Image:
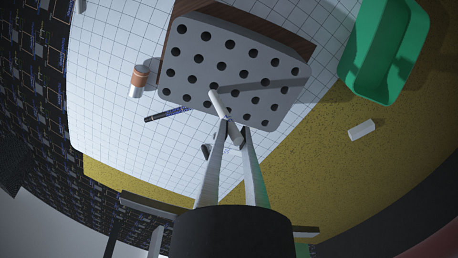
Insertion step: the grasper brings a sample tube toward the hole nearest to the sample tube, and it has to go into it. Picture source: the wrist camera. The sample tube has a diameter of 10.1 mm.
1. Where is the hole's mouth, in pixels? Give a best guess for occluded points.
(214, 86)
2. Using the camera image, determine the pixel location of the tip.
(212, 92)
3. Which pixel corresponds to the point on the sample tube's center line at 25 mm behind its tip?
(218, 103)
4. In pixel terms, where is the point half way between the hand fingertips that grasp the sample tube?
(233, 127)
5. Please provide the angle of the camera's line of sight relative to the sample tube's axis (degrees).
32 deg
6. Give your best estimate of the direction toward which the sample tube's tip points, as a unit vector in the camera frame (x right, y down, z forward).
[-0.32, -0.61, 0.72]
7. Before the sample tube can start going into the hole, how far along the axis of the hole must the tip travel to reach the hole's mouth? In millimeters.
Hard to tell from this far: roughly 0 to 7 mm. A closer look would settle it.
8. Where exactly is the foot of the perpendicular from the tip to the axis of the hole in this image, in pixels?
(213, 87)
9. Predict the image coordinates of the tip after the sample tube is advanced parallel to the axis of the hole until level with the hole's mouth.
(212, 91)
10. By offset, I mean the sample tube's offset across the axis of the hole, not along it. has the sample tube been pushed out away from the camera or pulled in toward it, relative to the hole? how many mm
pushed out away from the camera, 7.1 mm
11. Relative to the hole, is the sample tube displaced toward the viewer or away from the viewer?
Away from the viewer
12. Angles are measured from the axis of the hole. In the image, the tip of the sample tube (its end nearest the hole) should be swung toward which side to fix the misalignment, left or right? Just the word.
right
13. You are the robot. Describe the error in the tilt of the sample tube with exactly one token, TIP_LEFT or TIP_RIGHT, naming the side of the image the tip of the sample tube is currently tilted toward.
TIP_LEFT
